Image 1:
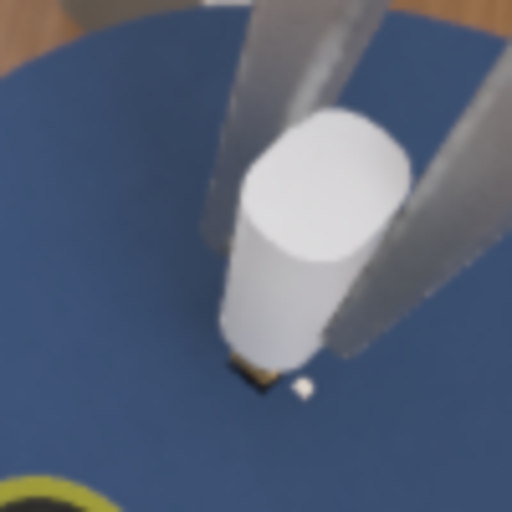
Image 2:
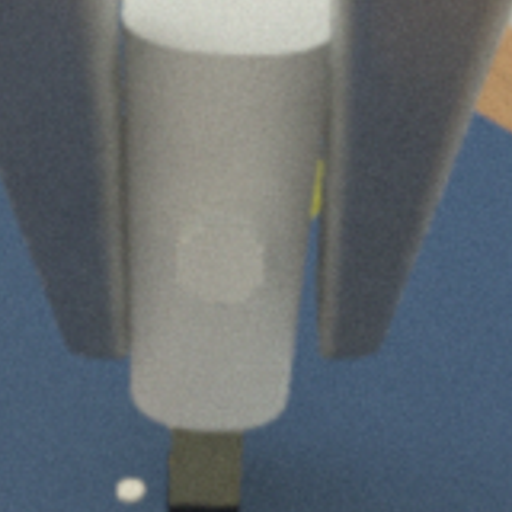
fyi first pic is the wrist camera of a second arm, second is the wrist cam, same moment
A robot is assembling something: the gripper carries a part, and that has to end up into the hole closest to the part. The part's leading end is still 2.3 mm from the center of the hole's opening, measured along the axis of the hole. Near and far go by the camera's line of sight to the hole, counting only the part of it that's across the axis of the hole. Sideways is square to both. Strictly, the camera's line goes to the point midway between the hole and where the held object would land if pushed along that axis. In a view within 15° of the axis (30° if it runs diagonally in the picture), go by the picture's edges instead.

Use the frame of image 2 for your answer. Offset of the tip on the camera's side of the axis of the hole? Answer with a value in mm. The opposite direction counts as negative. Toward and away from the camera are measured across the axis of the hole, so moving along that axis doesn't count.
-0.1
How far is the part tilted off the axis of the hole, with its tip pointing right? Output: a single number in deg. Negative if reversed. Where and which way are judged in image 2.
-2
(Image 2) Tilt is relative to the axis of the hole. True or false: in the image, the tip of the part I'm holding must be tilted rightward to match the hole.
True
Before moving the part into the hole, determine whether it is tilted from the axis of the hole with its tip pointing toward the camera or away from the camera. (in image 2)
Toward
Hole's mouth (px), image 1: (266, 357)
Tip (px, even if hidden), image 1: (271, 347)
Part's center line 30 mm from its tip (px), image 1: (314, 222)
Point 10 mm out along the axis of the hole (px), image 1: (292, 311)
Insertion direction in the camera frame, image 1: [-0.29, 0.61, 0.74]
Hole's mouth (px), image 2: (203, 492)
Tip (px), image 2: (203, 471)
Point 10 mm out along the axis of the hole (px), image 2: (204, 400)
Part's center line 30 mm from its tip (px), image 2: (223, 111)
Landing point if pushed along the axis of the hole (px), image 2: (203, 491)
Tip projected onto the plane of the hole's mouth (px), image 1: (265, 358)
